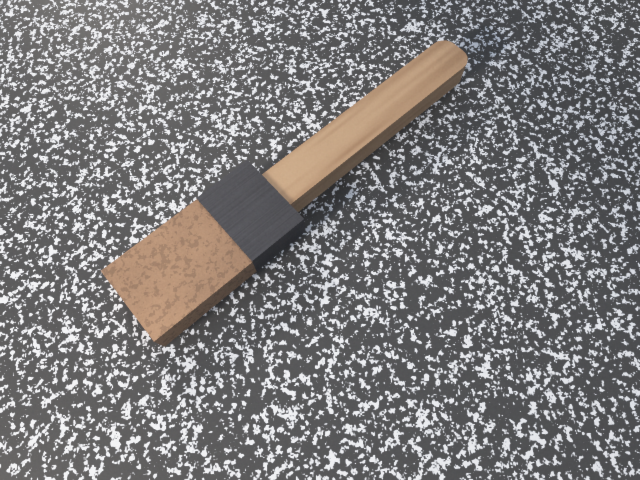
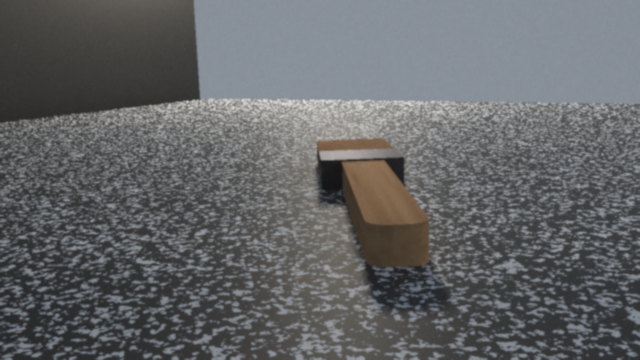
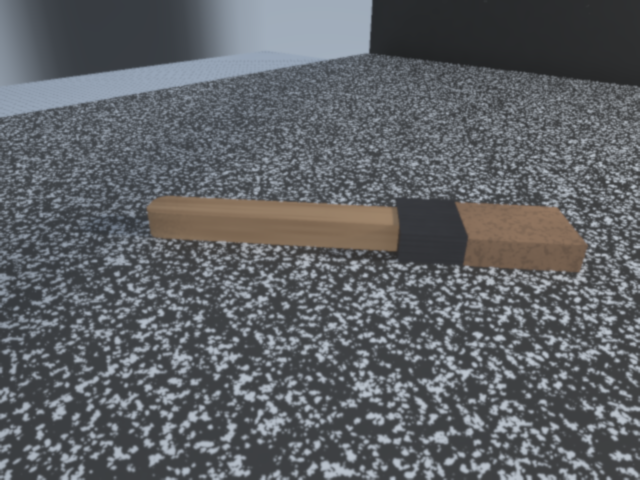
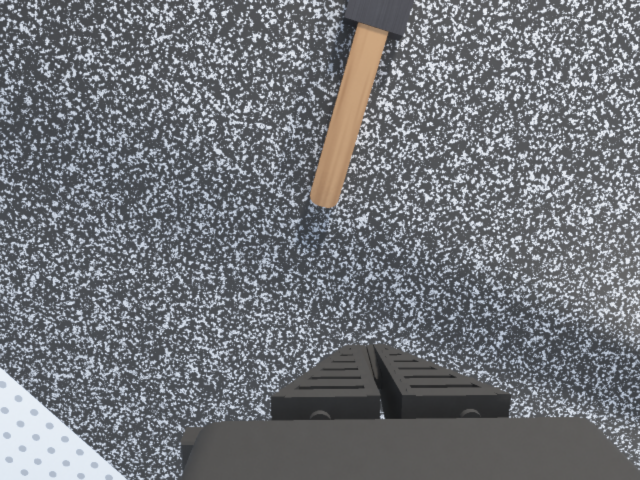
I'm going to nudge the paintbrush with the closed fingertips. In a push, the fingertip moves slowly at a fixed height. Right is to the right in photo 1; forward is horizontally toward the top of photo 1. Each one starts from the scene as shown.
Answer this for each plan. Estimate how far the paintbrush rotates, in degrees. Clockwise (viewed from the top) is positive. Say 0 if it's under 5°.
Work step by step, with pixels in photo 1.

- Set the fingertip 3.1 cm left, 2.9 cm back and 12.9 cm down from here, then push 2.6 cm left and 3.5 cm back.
Center of mass: [285, 189]
Path: [402, 43] to [348, 107]
Looking along the push, its line passes 0.1 cm right of the center of mass.
That leaves almost no lever to turn it.
Answer: 0

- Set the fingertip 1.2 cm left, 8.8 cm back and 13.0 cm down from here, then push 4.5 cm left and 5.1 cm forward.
Center of mass: [285, 189]
Path: [454, 155] to [345, 59]
Looking along the push, its line passes 6.3 cm right of the center of mass.
Pushing on the right turns it counterclockwise.
Answer: -27
